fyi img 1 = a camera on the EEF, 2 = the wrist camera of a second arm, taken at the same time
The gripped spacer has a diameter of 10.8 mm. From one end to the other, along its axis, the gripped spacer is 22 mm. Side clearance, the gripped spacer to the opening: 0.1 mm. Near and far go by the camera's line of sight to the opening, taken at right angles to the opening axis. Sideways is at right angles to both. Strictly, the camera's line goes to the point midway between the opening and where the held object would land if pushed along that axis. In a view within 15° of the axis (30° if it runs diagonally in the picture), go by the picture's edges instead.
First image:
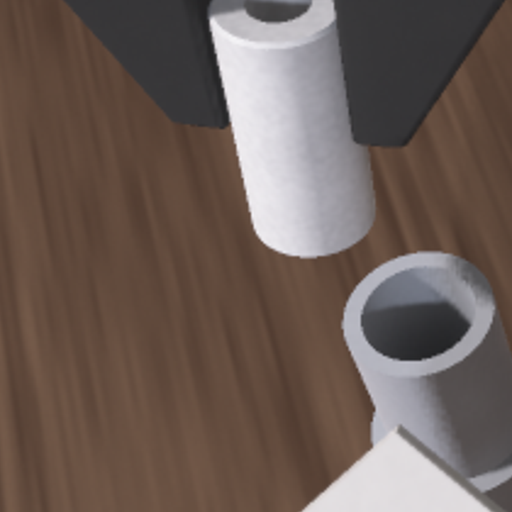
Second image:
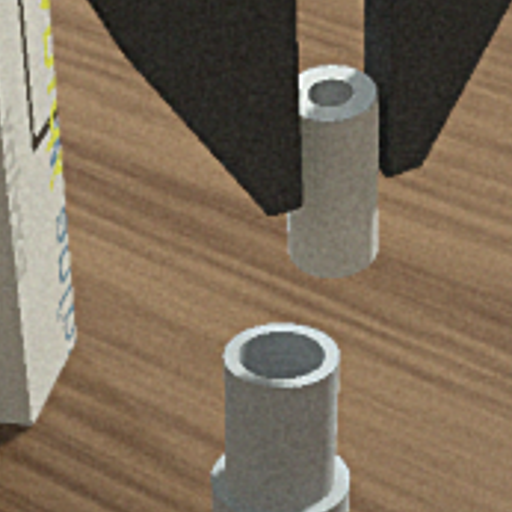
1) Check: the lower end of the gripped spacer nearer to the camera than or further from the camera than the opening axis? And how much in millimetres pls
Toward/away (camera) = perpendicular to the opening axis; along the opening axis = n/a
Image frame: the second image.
Further, 2.4 mm
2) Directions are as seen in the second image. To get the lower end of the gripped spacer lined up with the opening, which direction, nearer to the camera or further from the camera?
Nearer
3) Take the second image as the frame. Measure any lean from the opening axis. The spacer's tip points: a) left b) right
b
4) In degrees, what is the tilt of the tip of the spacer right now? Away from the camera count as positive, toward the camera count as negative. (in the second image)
+10°
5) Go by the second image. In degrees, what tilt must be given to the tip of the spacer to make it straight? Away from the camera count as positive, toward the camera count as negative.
-10°
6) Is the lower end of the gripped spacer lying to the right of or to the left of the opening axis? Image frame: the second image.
Right
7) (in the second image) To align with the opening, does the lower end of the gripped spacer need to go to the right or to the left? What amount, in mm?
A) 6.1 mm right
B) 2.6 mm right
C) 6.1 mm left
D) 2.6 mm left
C
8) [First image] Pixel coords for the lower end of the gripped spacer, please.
(314, 213)
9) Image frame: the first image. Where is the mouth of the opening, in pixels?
(418, 312)
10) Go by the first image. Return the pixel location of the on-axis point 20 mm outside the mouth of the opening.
(366, 171)
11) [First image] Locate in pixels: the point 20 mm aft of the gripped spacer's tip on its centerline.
(281, 24)
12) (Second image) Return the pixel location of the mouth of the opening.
(281, 354)
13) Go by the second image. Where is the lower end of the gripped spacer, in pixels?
(333, 248)
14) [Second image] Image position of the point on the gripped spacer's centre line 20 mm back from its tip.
(330, 108)
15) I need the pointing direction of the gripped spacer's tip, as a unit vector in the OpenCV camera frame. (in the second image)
[0.07, 0.58, 0.81]
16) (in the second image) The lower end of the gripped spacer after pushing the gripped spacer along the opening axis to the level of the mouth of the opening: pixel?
(329, 345)
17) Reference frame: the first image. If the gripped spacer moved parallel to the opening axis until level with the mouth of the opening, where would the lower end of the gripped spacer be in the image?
(353, 305)
